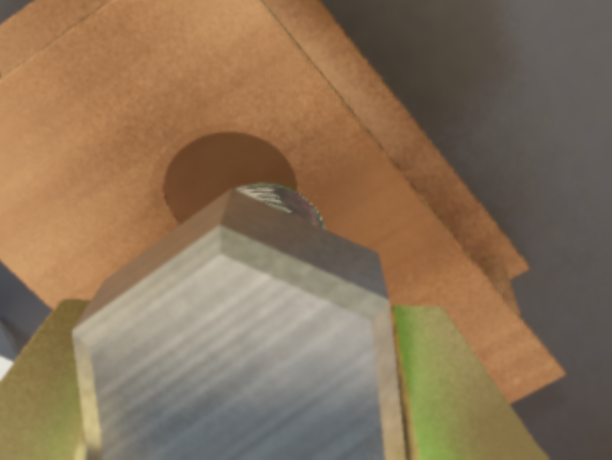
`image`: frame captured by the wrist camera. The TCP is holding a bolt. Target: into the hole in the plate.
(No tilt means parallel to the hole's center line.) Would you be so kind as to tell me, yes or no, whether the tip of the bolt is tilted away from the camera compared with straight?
Yes

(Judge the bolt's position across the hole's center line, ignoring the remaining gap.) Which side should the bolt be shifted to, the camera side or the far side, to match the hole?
The camera side, 3.6 mm.

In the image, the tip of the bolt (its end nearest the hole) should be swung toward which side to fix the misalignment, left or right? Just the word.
left

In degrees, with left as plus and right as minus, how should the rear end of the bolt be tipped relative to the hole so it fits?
-3°

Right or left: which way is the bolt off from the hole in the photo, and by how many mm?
Right, 5.7 mm

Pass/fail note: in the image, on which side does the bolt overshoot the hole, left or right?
Right
